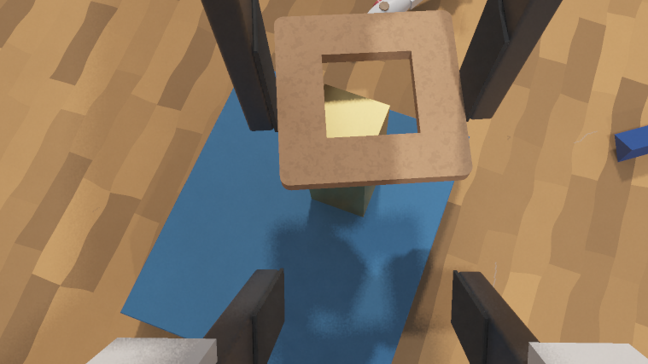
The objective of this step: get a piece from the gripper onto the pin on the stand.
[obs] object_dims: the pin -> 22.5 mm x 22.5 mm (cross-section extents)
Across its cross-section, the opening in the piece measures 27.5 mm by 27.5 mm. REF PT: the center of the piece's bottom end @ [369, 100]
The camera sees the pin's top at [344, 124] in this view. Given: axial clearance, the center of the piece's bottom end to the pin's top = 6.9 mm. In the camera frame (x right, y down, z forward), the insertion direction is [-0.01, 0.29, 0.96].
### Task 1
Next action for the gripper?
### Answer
Roll the piece 25 degrees clockwise, as seen from its rear end. Shift the piece 7.7 mm left and 4.4 mm to the near side. Then slide it straight on.

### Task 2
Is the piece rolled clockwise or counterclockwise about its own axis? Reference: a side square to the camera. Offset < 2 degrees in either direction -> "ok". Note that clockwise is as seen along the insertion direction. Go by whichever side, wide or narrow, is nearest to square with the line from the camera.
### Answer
Counterclockwise

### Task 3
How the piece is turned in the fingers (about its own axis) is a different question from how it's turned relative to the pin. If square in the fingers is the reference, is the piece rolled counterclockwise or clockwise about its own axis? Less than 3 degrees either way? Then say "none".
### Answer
none

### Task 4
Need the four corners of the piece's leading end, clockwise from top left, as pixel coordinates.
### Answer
[275, 26], [448, 19], [470, 180], [281, 191]

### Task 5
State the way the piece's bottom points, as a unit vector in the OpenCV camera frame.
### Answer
[-0.04, 0.26, 0.97]

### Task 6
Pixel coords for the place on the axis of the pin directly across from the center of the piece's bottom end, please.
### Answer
[344, 113]

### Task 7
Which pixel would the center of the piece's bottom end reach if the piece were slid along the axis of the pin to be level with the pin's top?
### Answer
[368, 111]
